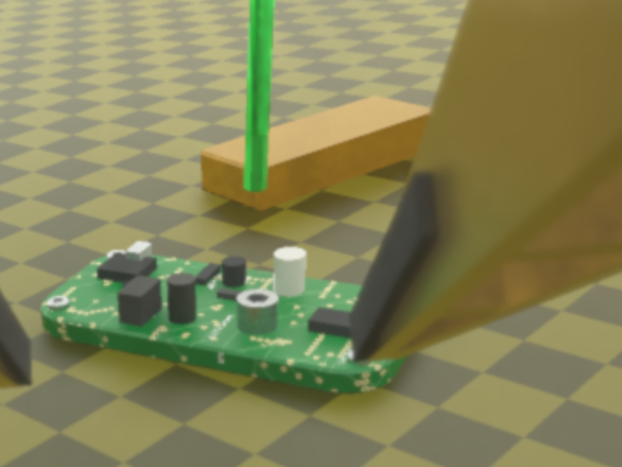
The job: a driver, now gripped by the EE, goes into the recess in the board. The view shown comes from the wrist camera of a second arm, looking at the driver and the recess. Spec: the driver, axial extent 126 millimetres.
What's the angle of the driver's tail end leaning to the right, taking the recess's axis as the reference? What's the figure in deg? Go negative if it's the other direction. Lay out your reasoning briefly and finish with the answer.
Tip at (255, 189)
30 mm back along its center line: (261, 11)
If it were straight, that would be at (257, 14)
The difference has a component of 4.1 px to the right
At about 6.03 px/mm, that's 4.1 / 6.03 = 0.7 mm
Its tail end leans asin(0.7 / 30) = 1° that way, so its tip points to the left
Final answer: 1
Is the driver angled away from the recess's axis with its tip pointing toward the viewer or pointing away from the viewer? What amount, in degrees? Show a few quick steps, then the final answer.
If it were straight, the driver would be seen about 70° from end-on
It's seen about 76° from end-on
Its tail end leans 76 - 70 = 6° away from the viewer, so its tip points toward the viewer
Final answer: 6 degrees toward
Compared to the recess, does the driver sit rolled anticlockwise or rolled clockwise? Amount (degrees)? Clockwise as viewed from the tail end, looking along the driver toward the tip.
Unclear from this view: somewhere between 28 degrees clockwise and 8 degrees anticlockwise. I'd look again from closer, or from another side.
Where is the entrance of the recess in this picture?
(257, 297)
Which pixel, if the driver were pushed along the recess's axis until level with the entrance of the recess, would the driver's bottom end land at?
(253, 297)
